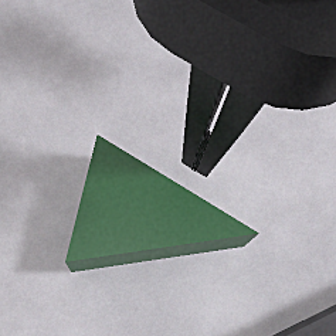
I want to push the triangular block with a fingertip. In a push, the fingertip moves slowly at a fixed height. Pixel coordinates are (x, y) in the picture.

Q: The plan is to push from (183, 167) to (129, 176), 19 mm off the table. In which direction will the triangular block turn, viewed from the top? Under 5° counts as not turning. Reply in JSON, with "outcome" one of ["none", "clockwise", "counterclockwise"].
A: {"outcome": "counterclockwise"}

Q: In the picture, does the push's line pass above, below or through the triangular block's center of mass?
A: Above it

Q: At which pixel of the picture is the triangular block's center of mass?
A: (139, 216)

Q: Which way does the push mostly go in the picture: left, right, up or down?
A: left
